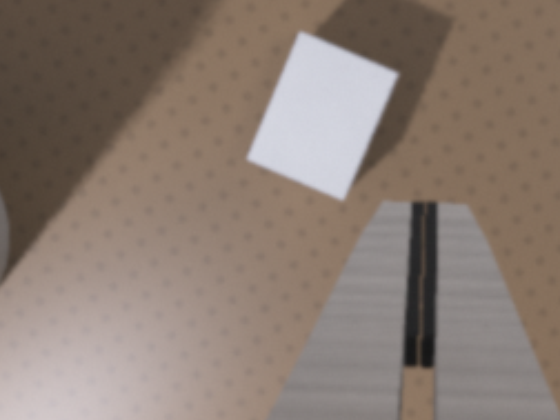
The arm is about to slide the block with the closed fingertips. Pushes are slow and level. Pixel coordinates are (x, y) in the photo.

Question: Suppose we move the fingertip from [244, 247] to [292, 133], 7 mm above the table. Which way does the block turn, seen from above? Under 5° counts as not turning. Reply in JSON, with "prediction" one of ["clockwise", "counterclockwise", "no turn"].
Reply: {"prediction": "clockwise"}

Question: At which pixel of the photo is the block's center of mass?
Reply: [326, 114]

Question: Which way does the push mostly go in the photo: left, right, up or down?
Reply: up
